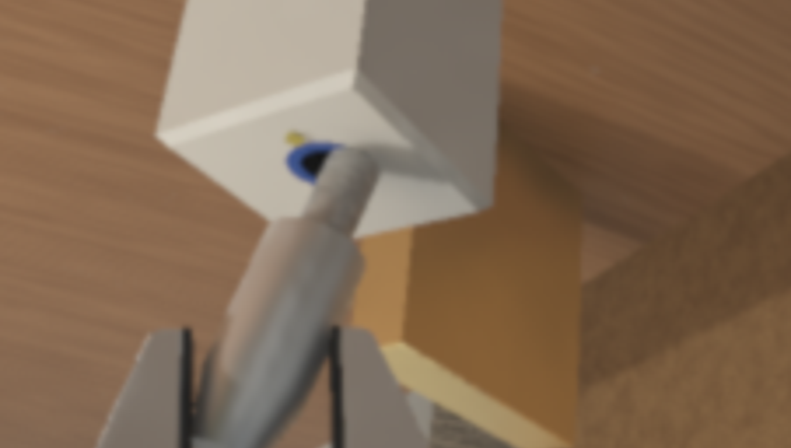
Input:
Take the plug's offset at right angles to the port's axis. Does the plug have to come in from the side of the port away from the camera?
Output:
No
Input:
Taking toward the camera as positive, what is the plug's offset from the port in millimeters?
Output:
2.8 mm
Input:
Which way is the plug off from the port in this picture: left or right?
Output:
right
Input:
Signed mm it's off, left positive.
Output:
-2.8 mm
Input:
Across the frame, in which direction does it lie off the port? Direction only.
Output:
right
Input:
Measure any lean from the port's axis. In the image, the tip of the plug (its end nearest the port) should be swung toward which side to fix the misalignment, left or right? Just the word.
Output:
left
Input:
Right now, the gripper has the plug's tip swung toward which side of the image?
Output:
Right
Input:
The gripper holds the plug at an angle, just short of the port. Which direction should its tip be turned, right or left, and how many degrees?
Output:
Left, 15 degrees
